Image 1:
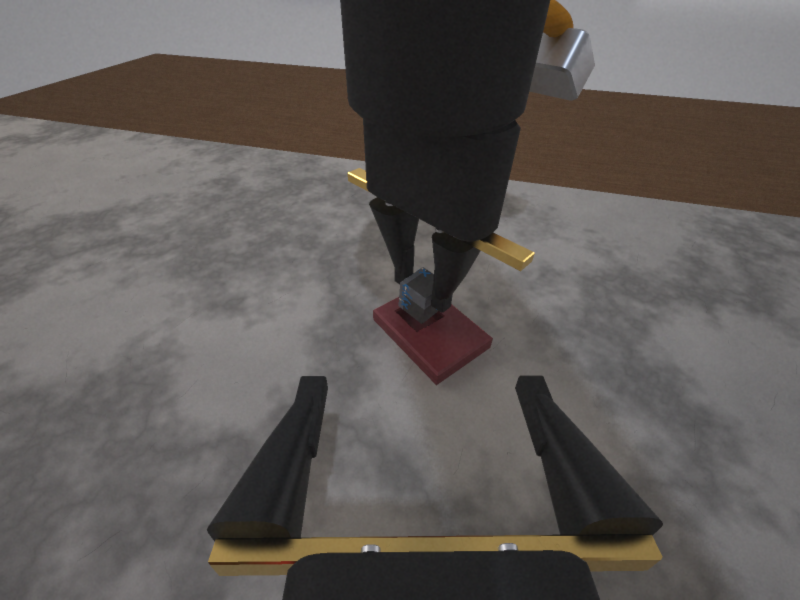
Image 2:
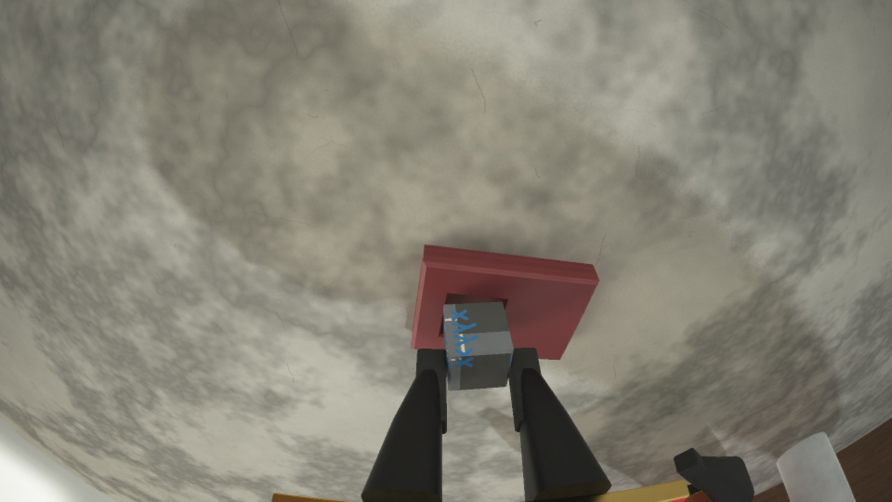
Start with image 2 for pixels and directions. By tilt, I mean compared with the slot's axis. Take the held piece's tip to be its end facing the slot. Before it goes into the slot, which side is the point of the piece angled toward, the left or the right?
It's angled toward the left.
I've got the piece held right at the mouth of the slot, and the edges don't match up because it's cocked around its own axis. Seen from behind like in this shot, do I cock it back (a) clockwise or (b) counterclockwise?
a
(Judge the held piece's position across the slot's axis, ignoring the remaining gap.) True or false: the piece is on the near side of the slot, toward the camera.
True
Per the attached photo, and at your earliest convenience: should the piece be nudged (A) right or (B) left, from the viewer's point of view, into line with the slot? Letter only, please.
A
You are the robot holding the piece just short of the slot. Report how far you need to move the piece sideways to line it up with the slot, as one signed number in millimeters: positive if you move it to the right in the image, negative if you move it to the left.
+0.8 mm
